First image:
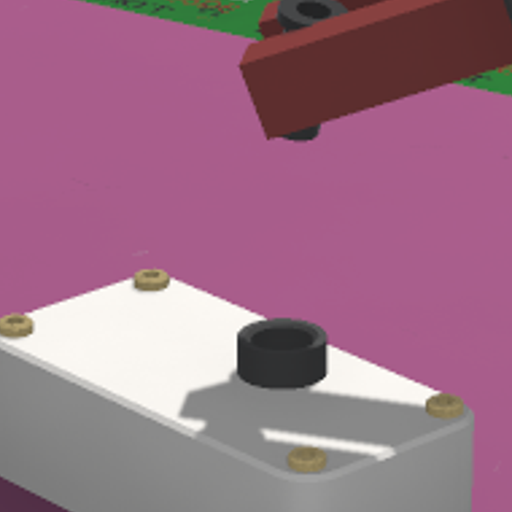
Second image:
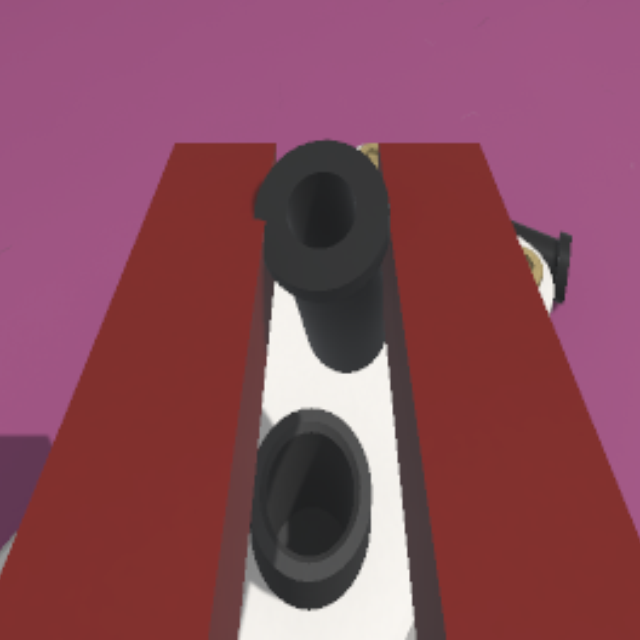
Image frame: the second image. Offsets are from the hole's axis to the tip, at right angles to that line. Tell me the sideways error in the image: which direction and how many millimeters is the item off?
Right, 4 mm

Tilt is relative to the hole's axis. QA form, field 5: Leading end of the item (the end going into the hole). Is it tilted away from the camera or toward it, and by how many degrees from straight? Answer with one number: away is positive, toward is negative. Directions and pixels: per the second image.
10°

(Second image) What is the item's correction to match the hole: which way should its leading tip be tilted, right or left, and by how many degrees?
Left, 7 degrees

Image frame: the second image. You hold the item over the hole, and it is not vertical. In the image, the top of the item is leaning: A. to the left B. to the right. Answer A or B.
A

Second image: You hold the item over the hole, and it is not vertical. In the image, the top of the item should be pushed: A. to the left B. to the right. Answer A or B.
B

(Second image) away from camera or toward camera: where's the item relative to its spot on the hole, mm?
toward camera, 1 mm

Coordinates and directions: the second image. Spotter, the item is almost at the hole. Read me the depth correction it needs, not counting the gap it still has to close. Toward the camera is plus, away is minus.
-1 mm
